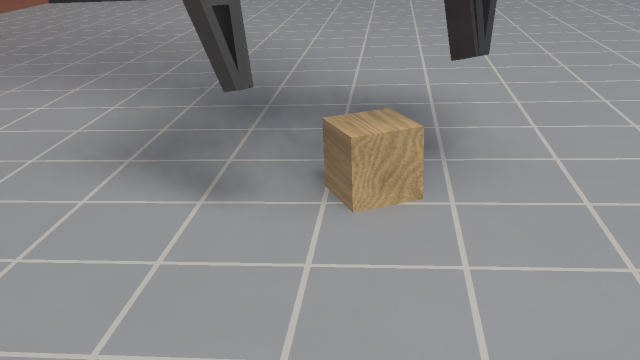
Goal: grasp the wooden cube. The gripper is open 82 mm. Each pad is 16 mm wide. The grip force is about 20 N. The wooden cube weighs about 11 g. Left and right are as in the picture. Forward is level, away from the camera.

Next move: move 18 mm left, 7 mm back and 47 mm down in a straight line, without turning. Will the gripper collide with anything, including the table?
Yes
